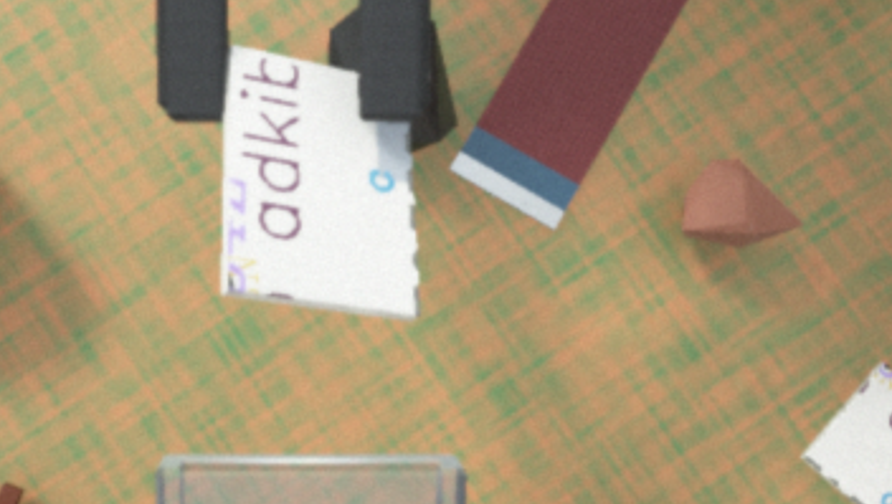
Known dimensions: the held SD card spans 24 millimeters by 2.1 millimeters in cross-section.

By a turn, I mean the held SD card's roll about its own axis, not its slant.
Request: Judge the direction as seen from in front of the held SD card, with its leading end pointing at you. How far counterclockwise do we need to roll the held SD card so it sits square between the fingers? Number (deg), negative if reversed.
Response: 22
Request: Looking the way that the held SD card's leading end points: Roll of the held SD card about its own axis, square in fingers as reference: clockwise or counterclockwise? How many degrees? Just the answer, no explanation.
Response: 22° counterclockwise
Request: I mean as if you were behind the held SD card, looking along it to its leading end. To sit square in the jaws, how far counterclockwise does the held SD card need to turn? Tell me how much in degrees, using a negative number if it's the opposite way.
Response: -22
